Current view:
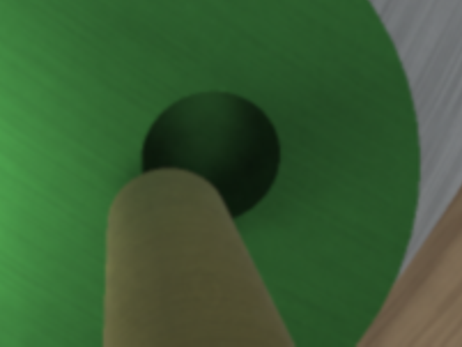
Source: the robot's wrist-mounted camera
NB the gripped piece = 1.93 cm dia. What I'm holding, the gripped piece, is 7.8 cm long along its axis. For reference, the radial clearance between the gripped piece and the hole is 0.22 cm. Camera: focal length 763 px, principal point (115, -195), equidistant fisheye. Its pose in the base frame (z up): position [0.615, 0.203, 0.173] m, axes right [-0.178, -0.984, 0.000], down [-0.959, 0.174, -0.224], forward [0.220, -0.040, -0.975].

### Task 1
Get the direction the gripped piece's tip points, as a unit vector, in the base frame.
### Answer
[0.00, 0.00, -1.00]

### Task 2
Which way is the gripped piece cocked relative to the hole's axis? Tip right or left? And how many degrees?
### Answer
0°

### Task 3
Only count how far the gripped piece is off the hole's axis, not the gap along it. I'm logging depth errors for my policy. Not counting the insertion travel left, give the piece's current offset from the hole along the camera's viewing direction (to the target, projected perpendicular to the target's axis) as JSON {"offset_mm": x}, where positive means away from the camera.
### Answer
{"offset_mm": 7}

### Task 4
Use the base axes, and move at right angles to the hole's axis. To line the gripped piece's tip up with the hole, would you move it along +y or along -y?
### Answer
-y

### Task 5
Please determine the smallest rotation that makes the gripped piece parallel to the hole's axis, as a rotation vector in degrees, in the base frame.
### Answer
[0, 0, 0]

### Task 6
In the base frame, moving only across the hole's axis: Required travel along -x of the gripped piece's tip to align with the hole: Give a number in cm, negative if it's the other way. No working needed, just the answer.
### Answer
-0.8

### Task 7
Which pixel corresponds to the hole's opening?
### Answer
(211, 158)

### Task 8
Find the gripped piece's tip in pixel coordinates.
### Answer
(167, 223)

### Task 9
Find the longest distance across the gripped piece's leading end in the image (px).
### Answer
119

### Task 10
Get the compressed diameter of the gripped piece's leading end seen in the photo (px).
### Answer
106

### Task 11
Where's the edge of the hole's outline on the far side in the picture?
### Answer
(232, 219)

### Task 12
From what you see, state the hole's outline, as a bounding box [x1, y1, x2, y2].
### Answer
[141, 91, 280, 223]

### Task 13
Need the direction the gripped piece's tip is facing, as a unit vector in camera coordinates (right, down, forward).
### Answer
[0.00, 0.22, 0.97]

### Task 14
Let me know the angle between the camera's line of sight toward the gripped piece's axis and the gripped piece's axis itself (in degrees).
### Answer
19

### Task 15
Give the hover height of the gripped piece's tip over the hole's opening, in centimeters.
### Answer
0.6

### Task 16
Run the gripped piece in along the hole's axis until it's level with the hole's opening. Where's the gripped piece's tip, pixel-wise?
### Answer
(165, 213)
